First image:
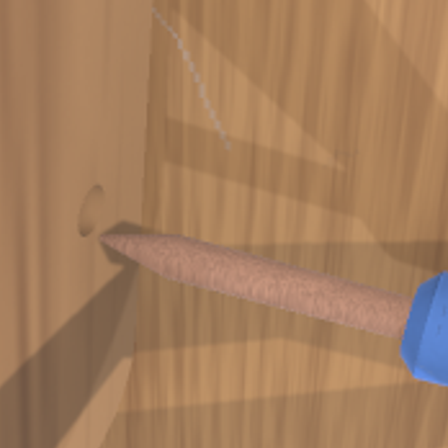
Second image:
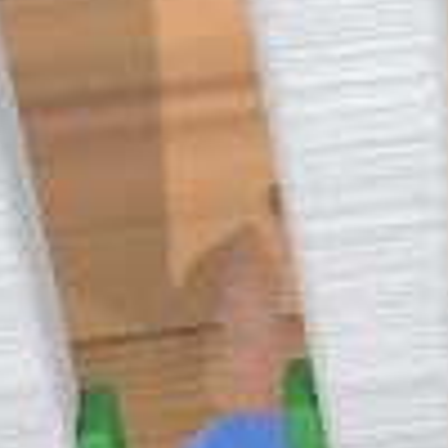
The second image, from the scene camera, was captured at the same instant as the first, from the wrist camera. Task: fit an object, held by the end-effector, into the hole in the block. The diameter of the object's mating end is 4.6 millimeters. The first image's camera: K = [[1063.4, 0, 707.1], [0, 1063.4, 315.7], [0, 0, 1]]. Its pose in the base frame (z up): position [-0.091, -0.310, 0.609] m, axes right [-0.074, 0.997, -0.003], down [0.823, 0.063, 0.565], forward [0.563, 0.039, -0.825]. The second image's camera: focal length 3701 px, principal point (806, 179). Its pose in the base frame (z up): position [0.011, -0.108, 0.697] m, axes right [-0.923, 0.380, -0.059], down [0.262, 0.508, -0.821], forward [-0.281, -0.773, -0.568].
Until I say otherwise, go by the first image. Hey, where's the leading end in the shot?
(101, 237)

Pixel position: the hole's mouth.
(91, 210)

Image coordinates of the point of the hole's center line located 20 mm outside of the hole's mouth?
(301, 268)

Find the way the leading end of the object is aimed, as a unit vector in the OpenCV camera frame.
[-0.94, -0.26, -0.19]

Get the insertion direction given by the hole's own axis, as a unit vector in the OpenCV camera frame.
[-0.94, -0.27, -0.18]

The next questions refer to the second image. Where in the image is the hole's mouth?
(297, 201)

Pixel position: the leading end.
(250, 226)

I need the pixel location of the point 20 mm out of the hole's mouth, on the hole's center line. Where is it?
(301, 340)

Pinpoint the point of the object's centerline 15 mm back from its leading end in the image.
(251, 332)

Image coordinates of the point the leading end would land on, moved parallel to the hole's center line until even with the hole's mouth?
(250, 225)

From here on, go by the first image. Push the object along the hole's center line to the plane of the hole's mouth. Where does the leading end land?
(99, 237)

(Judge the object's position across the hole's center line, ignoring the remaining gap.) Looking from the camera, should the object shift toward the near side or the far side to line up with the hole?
Near side

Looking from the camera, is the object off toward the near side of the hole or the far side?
Far side

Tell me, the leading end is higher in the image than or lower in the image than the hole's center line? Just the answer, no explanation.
Lower

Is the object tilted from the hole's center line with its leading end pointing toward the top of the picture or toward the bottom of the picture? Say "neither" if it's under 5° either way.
neither
